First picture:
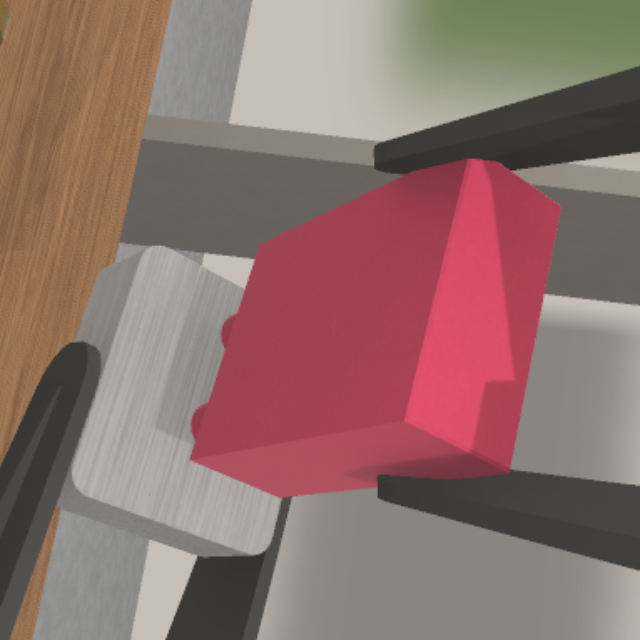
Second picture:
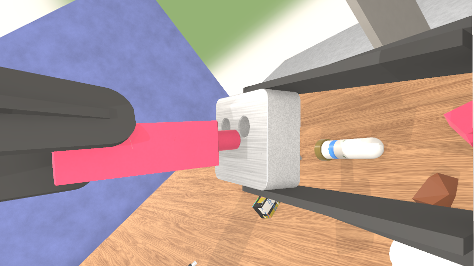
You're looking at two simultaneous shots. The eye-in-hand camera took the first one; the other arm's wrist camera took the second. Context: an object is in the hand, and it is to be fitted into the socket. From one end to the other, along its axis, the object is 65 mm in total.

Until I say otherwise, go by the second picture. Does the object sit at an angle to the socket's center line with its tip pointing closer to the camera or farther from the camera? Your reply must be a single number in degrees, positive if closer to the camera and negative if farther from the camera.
-2
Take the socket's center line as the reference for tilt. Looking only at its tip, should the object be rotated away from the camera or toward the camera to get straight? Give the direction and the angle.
Toward the camera, 2°
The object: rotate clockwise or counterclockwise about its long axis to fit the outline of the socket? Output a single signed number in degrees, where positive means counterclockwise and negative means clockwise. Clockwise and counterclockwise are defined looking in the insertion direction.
+2
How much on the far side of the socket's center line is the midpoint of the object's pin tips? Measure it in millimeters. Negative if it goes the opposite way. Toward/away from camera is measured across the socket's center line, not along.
0
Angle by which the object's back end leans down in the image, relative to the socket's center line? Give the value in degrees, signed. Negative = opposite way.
+4
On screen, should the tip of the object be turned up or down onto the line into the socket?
down
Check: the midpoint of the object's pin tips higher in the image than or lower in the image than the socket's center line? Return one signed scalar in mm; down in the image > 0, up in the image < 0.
+5
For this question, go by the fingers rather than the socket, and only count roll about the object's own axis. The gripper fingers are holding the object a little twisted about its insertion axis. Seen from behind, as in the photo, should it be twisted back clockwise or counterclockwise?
Counterclockwise
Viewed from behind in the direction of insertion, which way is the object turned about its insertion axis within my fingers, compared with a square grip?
Clockwise
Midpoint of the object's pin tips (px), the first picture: (226, 381)
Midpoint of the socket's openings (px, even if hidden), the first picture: (236, 393)
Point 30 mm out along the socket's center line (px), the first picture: (347, 367)
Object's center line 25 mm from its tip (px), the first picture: (307, 357)
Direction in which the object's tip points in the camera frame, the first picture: [-0.60, 0.19, 0.78]
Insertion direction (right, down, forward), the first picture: [-0.66, 0.19, 0.73]
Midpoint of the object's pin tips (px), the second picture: (226, 138)
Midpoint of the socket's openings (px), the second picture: (234, 127)
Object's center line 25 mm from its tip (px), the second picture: (171, 142)
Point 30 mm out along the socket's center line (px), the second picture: (167, 125)
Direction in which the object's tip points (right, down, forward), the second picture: [0.85, -0.05, 0.52]
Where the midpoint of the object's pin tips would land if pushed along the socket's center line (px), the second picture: (234, 138)
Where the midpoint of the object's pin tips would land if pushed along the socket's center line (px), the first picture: (213, 384)
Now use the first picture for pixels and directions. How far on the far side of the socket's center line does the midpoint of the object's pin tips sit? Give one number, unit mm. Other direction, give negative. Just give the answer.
-4
